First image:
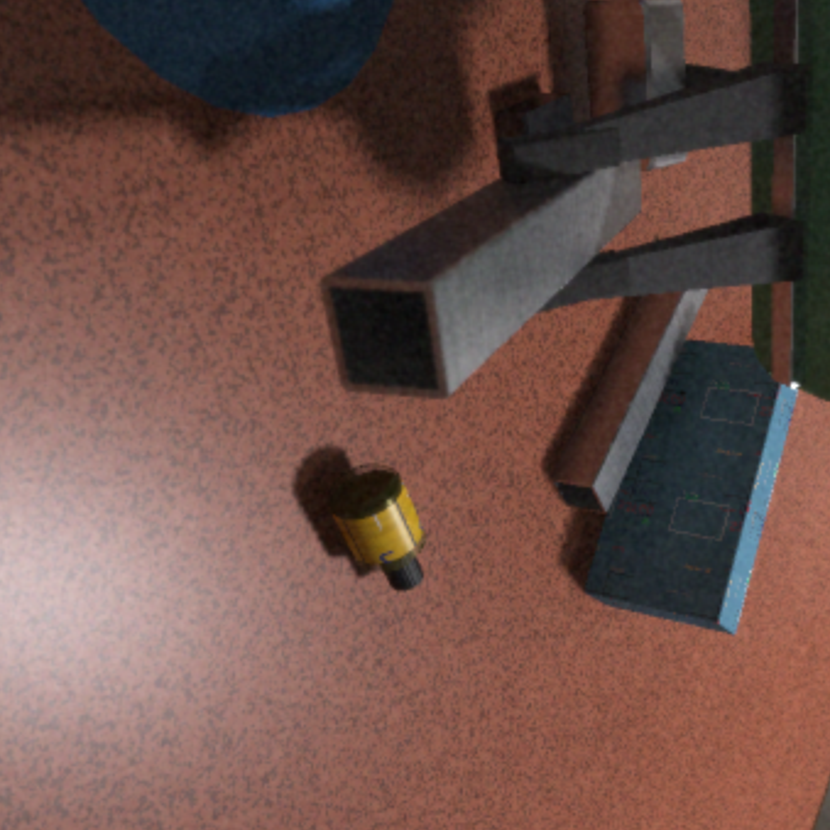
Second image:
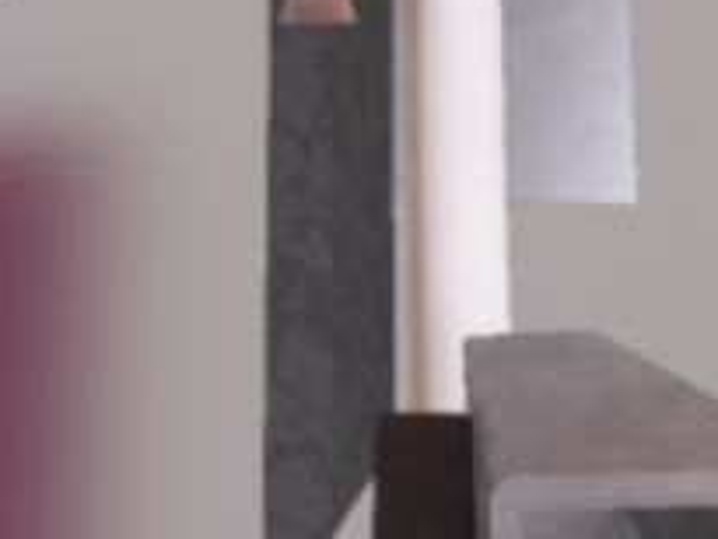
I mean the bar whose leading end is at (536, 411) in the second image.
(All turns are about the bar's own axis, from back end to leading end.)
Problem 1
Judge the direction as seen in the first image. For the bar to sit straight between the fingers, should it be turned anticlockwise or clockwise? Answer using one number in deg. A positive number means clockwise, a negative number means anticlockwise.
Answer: -2

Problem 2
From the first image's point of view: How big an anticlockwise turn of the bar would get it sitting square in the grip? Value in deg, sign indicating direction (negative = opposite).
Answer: 2

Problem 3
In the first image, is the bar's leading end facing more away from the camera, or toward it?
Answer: Toward
